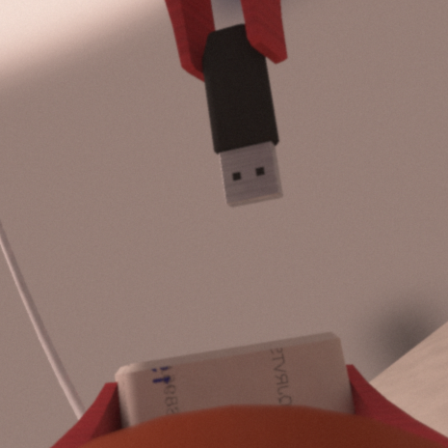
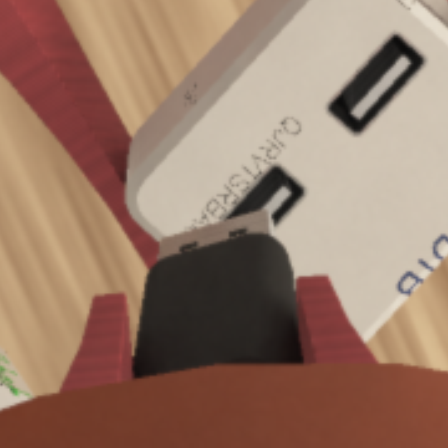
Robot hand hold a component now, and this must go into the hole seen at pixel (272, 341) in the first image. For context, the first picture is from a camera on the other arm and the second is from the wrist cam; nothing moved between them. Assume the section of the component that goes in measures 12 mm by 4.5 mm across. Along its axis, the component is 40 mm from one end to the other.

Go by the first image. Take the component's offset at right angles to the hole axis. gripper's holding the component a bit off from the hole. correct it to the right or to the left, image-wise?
to the left
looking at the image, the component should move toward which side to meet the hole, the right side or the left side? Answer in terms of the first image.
the left side
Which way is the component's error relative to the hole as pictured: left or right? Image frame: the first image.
Right
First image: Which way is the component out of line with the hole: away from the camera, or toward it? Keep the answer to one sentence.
It is out of line toward the camera.
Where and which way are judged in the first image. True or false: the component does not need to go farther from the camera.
False
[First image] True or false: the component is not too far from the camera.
True
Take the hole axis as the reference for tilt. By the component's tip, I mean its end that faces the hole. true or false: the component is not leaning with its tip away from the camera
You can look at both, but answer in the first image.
false
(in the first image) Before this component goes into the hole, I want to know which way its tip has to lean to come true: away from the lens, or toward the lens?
Toward the lens
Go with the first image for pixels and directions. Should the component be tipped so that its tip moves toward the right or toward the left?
Its tip should move toward the right.
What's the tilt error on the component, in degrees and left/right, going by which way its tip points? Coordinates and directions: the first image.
2° left
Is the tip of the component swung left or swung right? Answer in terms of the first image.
It's swung left.
